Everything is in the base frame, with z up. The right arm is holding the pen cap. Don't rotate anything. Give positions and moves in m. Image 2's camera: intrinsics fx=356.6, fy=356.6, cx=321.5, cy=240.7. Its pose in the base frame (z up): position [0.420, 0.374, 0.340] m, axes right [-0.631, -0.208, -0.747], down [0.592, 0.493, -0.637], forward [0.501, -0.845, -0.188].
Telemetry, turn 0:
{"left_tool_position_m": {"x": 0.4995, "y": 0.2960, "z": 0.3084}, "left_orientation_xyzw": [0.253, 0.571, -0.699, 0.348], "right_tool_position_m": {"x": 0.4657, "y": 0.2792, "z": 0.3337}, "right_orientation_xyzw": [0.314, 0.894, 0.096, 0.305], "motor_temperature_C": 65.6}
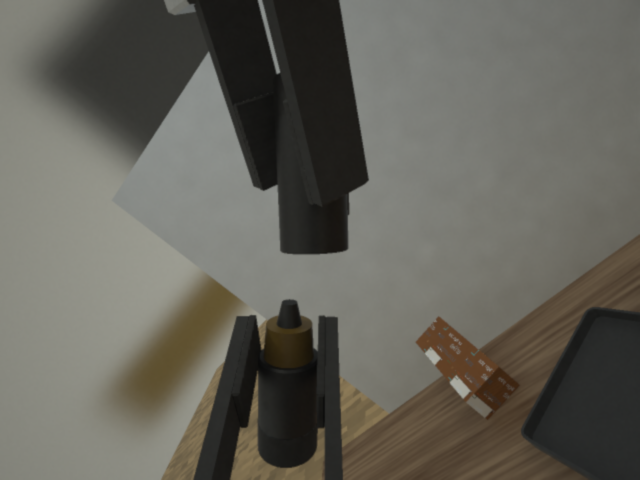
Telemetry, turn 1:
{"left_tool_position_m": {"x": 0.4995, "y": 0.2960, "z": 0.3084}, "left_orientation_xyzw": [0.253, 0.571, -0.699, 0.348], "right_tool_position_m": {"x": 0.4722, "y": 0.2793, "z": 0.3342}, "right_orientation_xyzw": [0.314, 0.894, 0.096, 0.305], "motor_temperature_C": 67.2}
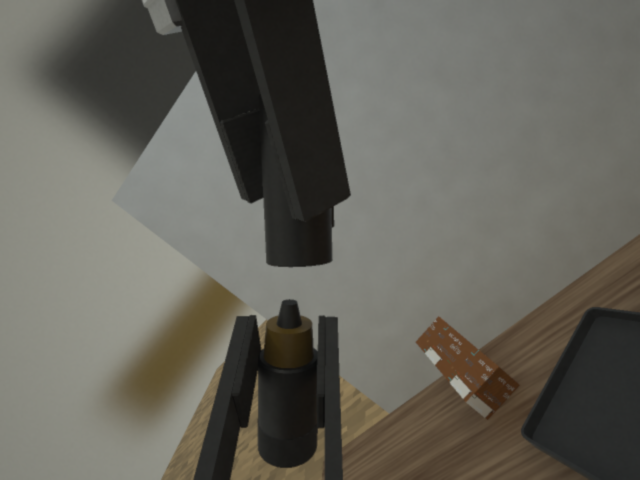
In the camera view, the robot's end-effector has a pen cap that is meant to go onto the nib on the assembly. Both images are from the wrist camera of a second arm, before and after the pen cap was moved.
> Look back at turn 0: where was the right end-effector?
{"x": 0.4657, "y": 0.2792, "z": 0.3337}

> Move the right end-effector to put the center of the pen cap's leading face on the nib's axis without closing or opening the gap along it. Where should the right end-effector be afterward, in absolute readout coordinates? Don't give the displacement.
{"x": 0.4731, "y": 0.2816, "z": 0.3364}

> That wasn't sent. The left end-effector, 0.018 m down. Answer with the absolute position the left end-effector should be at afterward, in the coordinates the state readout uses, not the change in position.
{"x": 0.4995, "y": 0.2960, "z": 0.2904}
